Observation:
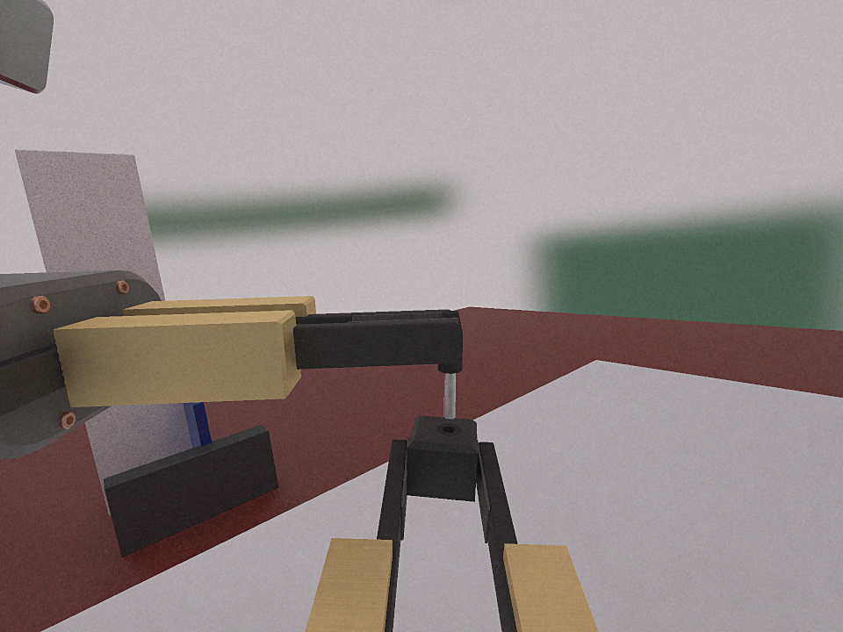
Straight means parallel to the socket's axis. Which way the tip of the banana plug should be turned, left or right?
It should be turned to the left.

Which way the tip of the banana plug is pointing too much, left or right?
It points too much to the right.

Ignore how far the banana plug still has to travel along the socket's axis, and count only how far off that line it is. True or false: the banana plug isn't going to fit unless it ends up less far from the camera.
False

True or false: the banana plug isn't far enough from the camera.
True
